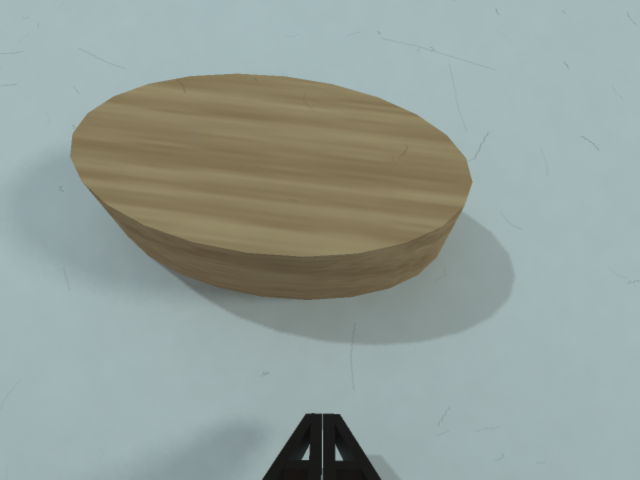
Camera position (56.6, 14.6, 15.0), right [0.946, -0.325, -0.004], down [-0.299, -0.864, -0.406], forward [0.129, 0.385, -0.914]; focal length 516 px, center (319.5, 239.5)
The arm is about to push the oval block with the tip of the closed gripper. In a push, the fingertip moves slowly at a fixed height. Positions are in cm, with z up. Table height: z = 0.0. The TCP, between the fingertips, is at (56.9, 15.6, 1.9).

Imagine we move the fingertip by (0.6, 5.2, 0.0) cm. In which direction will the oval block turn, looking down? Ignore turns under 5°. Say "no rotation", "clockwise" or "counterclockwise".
no rotation

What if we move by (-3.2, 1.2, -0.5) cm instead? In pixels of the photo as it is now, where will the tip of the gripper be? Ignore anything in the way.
(188, 421)

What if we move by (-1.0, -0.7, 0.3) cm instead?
(290, 469)

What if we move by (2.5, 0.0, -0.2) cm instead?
(416, 389)
